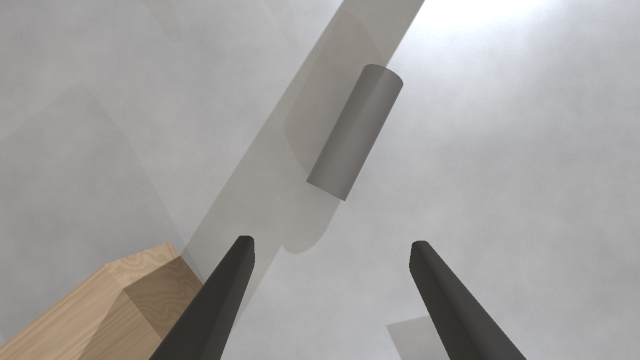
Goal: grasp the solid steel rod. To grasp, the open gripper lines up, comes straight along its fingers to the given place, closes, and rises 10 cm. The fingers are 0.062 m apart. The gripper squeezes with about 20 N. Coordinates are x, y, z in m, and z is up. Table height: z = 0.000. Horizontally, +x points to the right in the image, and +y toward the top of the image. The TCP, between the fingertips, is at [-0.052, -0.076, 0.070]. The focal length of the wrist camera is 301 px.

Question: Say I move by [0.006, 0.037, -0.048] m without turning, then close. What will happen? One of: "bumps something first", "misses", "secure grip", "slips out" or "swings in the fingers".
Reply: slips out

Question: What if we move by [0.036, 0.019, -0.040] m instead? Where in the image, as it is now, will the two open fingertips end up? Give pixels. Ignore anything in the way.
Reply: [339, 199] and [455, 203]

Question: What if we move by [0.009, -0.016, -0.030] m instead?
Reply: [285, 271] and [410, 274]

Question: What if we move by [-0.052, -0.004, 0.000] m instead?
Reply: [123, 259] and [279, 264]

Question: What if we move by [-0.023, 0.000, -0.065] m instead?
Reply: [240, 229] and [341, 232]

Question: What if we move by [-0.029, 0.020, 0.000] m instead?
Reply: [181, 200] and [336, 205]

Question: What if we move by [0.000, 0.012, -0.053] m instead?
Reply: [274, 210] and [382, 214]

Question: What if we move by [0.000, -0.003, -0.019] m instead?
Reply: [263, 249] and [397, 253]

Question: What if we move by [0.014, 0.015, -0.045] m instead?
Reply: [298, 207] and [411, 210]
